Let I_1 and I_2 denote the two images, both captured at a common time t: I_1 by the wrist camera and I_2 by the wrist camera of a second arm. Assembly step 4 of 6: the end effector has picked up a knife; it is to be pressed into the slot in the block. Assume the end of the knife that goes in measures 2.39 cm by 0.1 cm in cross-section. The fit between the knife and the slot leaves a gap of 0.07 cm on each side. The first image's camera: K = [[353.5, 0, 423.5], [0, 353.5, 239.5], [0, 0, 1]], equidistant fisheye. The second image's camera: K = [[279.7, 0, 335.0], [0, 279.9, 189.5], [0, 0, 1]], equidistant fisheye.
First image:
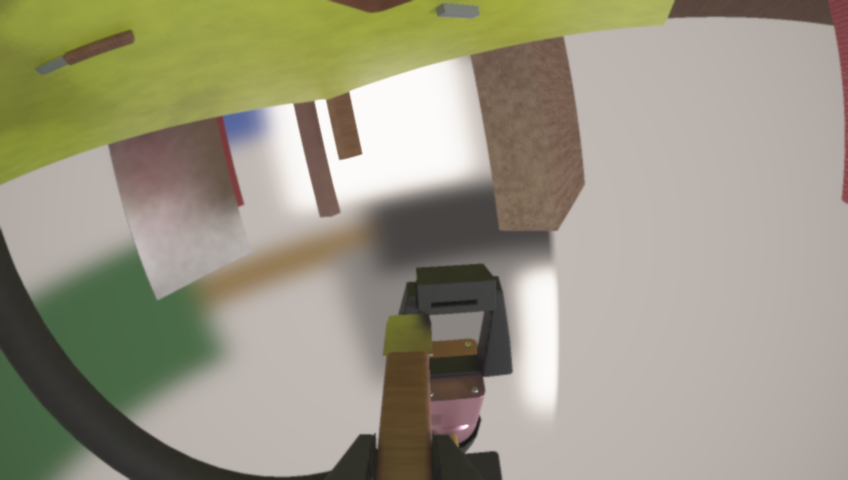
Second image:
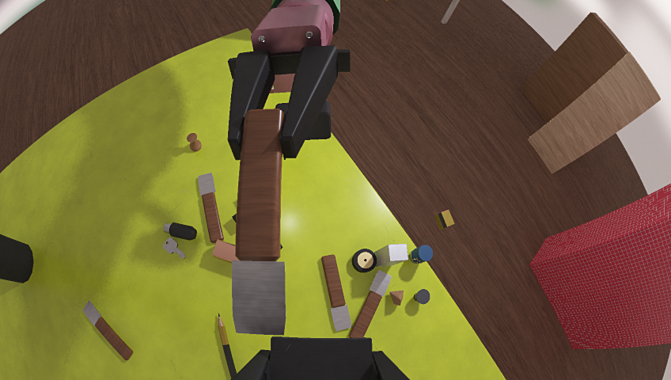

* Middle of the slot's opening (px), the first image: [454, 303]
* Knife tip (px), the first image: [409, 315]
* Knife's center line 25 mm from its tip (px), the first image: [408, 345]
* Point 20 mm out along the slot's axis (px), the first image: [458, 317]
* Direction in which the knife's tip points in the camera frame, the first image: [-0.01, -0.42, 0.91]
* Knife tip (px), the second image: [259, 334]
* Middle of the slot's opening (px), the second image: [317, 338]
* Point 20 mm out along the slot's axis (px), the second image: [317, 295]
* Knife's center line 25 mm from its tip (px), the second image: [258, 279]
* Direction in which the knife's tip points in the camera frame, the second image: [0.03, 0.96, -0.26]
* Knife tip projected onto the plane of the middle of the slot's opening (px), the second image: [259, 335]
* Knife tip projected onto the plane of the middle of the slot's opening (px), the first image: [409, 314]

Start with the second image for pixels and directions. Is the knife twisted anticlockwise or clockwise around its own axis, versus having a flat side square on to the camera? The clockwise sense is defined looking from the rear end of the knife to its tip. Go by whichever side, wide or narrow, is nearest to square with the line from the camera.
Clockwise

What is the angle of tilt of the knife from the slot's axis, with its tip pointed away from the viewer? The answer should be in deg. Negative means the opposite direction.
14

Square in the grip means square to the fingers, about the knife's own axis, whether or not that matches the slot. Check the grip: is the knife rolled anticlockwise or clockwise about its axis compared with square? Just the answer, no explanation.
Anticlockwise

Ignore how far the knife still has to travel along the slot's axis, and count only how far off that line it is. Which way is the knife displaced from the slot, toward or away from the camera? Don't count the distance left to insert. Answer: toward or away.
toward

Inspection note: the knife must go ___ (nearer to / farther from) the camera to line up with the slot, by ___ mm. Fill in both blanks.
Farther from, 1.9 mm

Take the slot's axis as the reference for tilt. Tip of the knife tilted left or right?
Right

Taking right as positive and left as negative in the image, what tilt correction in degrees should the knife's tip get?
-3°
